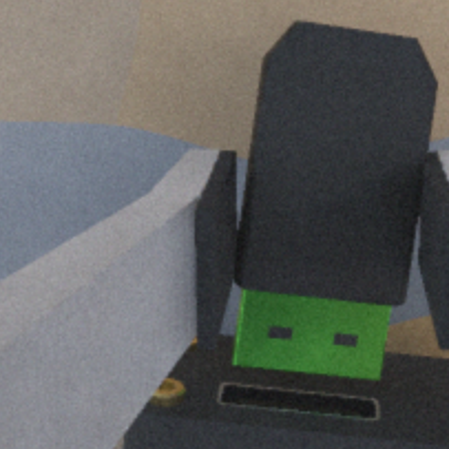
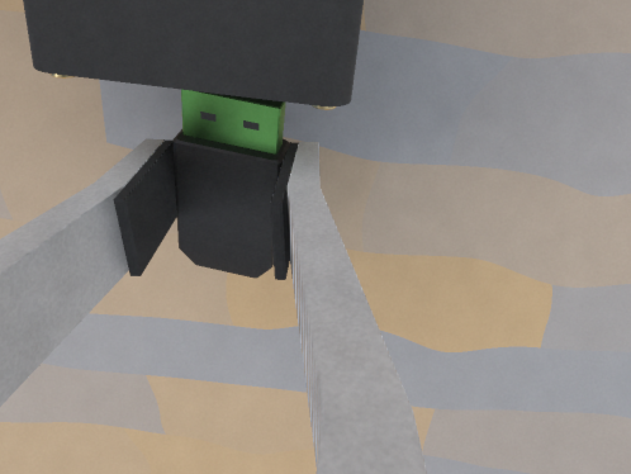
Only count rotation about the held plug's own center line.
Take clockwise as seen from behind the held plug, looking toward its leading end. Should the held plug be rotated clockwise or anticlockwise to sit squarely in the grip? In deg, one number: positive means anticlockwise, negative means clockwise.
-7.6
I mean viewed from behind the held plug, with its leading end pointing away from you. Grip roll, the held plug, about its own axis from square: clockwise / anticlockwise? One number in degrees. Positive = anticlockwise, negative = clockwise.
7.6
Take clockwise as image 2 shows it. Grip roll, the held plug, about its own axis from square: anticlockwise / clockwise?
Clockwise
